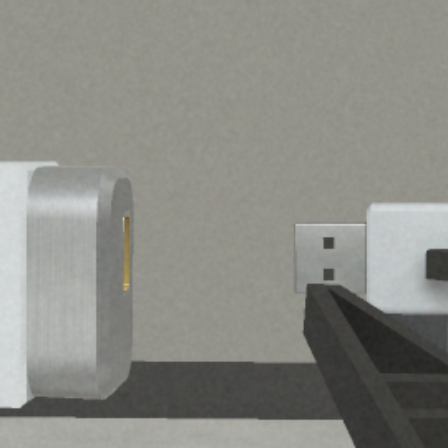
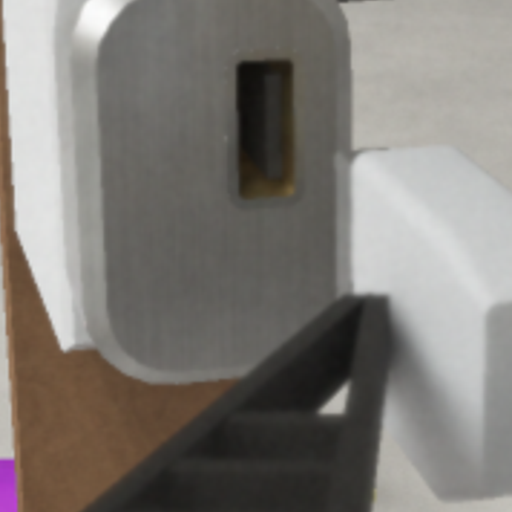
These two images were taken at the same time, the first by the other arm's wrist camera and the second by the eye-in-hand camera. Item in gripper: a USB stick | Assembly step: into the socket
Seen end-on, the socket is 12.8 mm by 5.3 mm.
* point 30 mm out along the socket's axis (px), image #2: (353, 225)
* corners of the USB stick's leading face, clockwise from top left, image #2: (334, 150), (391, 146), (392, 295), (336, 300)
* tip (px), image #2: (363, 223)
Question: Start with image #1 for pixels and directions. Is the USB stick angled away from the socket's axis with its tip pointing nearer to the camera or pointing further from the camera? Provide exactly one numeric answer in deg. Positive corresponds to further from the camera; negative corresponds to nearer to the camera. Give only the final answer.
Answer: 1
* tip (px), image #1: (295, 257)
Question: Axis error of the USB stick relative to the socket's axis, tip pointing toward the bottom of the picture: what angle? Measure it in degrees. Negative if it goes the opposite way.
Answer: 1
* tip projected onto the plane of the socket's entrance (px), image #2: (277, 131)
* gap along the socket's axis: 29.0 mm
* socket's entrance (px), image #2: (265, 129)
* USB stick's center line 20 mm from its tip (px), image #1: (416, 258)
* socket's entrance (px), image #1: (126, 252)
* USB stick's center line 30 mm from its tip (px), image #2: (484, 351)
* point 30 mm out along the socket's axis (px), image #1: (300, 256)
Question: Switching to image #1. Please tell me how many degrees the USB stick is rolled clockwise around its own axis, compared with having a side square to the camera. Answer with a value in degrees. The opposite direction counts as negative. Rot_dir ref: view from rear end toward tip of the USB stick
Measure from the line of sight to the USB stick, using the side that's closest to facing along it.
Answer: -5
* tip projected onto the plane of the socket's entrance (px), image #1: (127, 253)
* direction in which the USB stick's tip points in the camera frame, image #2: [-0.31, -0.28, 0.91]
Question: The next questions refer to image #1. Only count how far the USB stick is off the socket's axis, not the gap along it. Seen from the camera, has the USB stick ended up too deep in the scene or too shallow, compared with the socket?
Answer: Too deep
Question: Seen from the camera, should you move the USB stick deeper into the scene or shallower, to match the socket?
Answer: Shallower
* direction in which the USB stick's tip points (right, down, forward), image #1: [-0.97, 0.00, 0.25]
